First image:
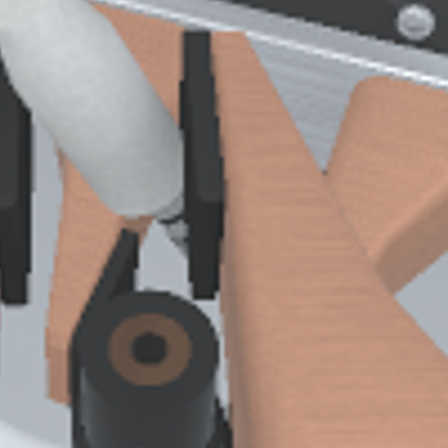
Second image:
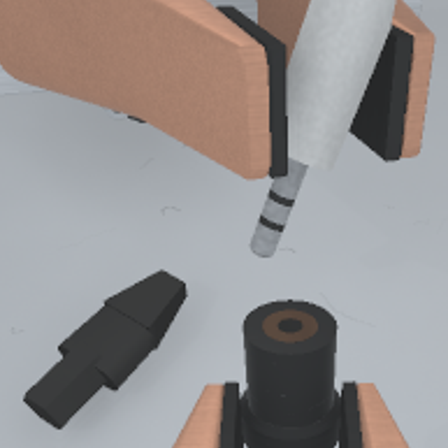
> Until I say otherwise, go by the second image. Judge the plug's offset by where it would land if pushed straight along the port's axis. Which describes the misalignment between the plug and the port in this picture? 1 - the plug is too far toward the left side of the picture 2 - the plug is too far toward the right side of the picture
1

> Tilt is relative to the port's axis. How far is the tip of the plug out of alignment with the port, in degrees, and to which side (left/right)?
22.1 degrees, left

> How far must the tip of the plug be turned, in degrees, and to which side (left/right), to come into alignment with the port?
22.1 degrees, right

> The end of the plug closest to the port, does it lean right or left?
It leans left.

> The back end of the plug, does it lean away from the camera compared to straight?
Yes

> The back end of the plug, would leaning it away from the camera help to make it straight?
No

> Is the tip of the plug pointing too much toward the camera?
Yes

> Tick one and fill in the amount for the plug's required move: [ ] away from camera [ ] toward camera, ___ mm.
Away from camera, 4 mm

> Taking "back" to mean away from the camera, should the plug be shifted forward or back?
back
